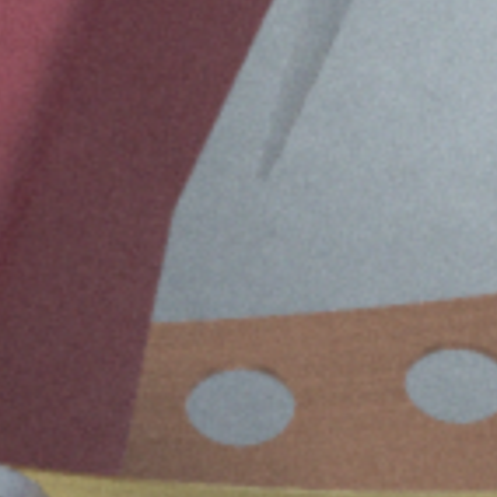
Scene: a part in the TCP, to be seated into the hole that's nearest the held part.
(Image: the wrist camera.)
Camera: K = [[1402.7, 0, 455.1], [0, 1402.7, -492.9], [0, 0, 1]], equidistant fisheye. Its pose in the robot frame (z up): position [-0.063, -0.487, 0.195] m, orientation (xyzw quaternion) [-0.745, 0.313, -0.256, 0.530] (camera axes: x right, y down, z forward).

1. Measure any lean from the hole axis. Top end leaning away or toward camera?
away
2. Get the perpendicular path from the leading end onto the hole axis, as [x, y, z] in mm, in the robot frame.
[-9.5, -4.1, 0.0]
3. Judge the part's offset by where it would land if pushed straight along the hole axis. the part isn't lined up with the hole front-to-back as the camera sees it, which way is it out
back, away from the camera
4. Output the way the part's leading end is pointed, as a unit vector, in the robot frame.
[-0.25, 0.15, -0.96]
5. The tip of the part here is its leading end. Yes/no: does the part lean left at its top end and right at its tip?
no
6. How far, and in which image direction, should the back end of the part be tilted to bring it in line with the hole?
16.7° to the left
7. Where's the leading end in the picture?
(261, 176)
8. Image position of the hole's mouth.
(240, 402)
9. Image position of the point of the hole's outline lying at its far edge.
(237, 361)
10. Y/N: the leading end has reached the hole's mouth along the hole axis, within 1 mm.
no
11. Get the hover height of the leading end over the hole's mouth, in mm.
38.9 mm
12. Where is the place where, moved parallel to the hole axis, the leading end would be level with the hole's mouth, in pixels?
(270, 353)
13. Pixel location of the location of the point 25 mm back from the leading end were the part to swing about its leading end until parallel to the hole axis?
(255, 32)
